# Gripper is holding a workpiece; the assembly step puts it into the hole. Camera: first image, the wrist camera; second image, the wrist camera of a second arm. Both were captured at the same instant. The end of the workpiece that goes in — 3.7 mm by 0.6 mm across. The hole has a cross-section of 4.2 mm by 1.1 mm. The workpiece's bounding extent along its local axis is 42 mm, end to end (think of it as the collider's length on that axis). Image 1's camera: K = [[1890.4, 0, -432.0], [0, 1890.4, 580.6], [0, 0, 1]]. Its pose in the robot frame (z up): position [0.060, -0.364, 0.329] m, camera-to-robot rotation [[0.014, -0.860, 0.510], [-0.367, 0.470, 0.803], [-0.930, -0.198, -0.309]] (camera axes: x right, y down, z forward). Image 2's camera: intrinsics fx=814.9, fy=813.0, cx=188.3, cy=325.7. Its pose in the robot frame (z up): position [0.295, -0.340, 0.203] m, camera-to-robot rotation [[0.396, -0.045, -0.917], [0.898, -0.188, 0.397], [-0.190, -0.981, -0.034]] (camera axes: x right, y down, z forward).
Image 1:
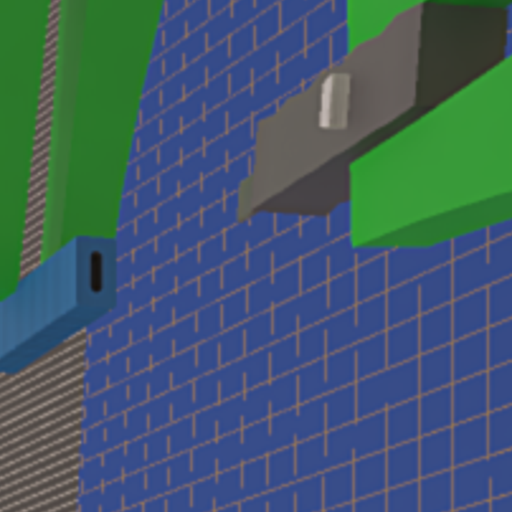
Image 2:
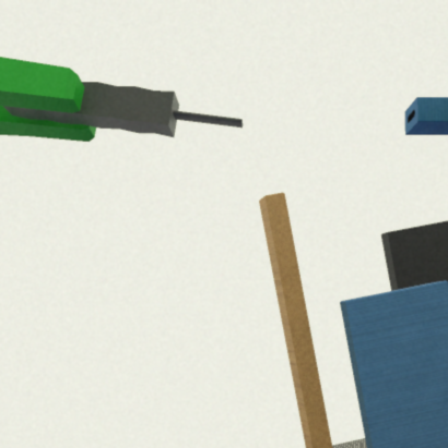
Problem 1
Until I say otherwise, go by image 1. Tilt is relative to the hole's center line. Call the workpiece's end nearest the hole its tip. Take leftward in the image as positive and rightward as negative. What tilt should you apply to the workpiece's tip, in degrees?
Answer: 10°
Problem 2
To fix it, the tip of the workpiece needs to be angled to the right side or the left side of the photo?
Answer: It needs to be angled to the left side.
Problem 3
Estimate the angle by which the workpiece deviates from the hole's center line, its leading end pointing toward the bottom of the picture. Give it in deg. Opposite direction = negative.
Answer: -7
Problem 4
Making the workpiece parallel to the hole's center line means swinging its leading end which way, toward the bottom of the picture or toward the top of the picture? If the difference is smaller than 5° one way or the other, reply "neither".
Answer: down
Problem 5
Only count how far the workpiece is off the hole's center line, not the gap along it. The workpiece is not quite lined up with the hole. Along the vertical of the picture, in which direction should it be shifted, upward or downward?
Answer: Upward
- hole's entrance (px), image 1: (96, 271)
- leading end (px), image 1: (241, 202)
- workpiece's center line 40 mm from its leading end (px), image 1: (448, 65)
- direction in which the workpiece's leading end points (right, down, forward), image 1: [0.02, 0.02, 1.00]
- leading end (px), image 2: (242, 123)
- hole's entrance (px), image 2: (411, 116)
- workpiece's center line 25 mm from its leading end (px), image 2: (101, 105)
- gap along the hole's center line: 28.4 mm
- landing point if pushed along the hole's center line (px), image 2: (406, 124)
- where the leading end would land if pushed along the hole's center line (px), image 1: (101, 297)
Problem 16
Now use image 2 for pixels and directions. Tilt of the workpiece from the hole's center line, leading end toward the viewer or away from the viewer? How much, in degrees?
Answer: toward, 10°
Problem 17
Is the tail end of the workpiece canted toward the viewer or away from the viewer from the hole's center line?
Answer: away
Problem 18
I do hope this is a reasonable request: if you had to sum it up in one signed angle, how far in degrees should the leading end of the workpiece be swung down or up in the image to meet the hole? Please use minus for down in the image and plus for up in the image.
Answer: +6°
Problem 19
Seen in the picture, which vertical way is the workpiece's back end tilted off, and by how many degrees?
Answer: Up, 6°
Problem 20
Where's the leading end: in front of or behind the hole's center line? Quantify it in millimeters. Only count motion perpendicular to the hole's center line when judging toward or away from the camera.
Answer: behind, 2.3 mm
